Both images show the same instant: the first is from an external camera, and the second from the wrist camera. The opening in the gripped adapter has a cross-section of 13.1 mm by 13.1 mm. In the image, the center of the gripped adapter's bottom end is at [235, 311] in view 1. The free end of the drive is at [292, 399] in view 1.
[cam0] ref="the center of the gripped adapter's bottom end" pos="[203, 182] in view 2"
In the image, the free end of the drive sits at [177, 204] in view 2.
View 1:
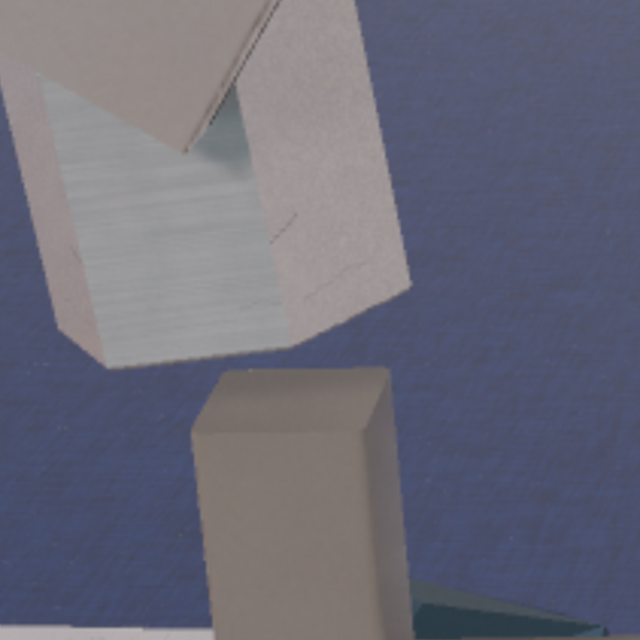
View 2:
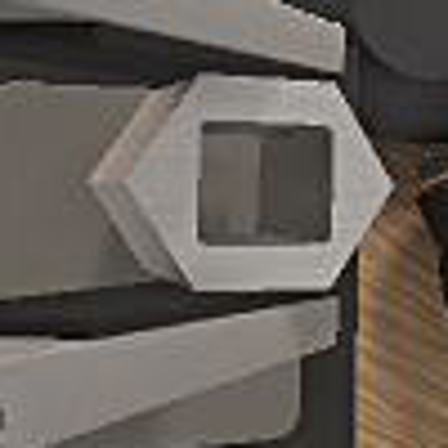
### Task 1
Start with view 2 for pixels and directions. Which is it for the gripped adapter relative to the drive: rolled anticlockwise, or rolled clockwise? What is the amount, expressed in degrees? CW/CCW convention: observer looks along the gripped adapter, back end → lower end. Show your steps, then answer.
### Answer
Across its lower end, its midline runs from [201, 268] to [206, 97]
Matched to the drive, that would run from [202, 268] to [204, 97]
So it's rolled about 1° clockwise
=> clockwise, 1 degree
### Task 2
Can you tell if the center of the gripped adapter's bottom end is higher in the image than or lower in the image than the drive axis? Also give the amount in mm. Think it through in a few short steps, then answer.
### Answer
Lower end at [203, 182], drive at [177, 204]
Gap along the axis ≈ 8.1 mm
Pushed straight on, it lands at [201, 185]
Its miss has a component of 19.6 px toward the top of the picture
Scale that way ≈ 7.27 px/mm
Offset = 19.6 / 7.27 = 2.7 mm
=> higher, 2.7 mm
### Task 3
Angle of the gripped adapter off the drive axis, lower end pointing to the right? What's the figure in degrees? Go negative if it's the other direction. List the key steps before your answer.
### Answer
Lower end at [203, 182]
30 mm back along its center line: [250, 183]
If it were straight, that would be at [215, 171]
The difference has a component of 35.1 px to the right
At about 10.11 px/mm, that's 35.1 / 10.11 = 3.5 mm
Its back end leans asin(3.5 / 30) = 7° that way, so its lower end points to the left
=> -7
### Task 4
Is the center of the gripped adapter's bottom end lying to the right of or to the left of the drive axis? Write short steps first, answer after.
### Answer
Lower end at [203, 182], drive at [177, 204]
Gap along the axis ≈ 8.1 mm
Pushed straight on, it lands at [201, 185]
Its miss has a component of 23.5 px to the right
Scale that way ≈ 8.34 px/mm
Offset = 23.5 / 8.34 = 2.8 mm
=> right
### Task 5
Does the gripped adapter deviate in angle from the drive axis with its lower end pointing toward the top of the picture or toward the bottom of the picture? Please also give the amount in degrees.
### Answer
up, 2 degrees
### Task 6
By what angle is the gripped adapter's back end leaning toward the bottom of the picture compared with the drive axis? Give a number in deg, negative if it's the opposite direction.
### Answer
2
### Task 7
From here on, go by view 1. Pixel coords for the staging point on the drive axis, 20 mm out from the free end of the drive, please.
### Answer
[267, 145]
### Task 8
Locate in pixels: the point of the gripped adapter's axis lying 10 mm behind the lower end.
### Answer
[207, 180]
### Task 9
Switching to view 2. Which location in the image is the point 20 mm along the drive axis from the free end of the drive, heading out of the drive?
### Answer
[181, 200]
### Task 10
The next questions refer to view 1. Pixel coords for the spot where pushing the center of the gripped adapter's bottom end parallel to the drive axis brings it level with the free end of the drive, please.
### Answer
[246, 413]
